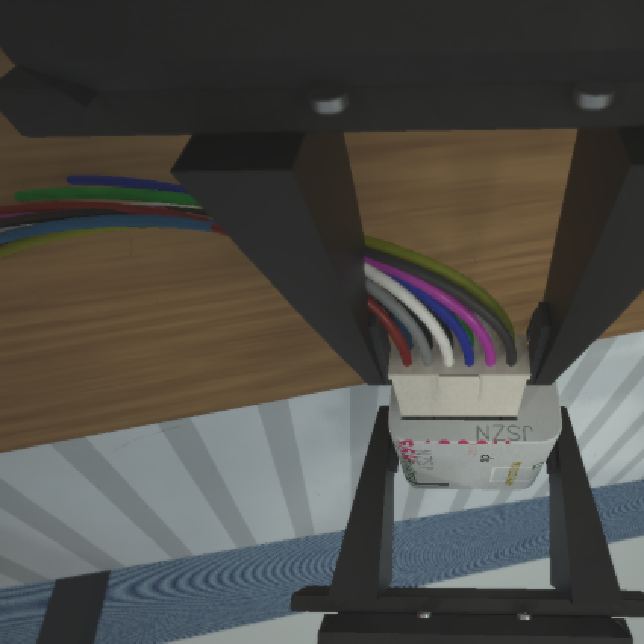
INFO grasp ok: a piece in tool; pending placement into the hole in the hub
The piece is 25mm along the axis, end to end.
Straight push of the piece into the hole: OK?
Yes. It's lined up and straight, so slide it straight in.
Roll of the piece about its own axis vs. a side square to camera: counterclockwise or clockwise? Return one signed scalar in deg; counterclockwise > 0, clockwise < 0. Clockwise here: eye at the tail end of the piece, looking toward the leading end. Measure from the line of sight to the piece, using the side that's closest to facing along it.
0
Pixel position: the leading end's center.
(459, 398)
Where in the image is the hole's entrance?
(459, 400)
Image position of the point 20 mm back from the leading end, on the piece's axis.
(459, 363)
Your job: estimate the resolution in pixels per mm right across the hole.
2.9
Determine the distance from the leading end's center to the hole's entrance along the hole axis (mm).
1.5 mm
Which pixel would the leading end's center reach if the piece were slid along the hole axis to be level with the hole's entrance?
(459, 400)
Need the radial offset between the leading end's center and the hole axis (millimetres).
0.2 mm
